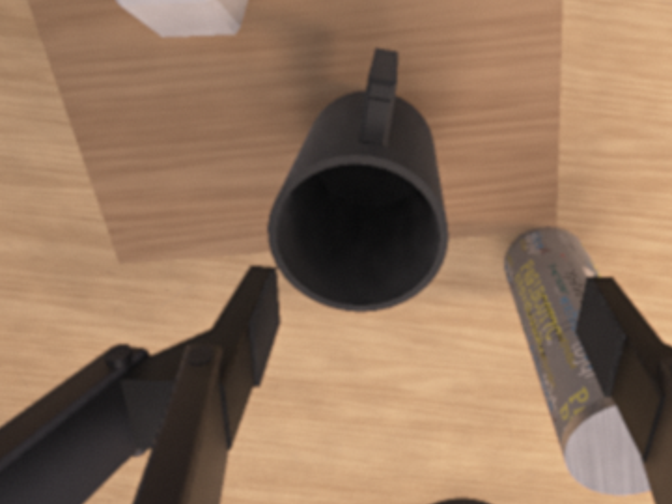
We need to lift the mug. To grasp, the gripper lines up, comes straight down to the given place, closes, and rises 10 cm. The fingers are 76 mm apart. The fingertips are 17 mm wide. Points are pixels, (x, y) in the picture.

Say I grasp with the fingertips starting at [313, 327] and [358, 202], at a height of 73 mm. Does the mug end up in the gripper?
Yes.
